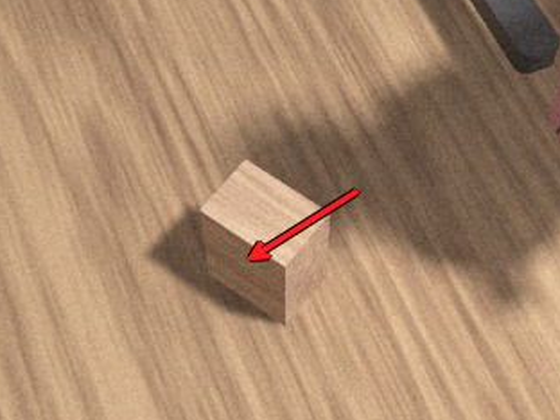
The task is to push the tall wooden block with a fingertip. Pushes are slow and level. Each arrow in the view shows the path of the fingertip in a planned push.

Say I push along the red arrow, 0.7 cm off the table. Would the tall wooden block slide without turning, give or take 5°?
No.
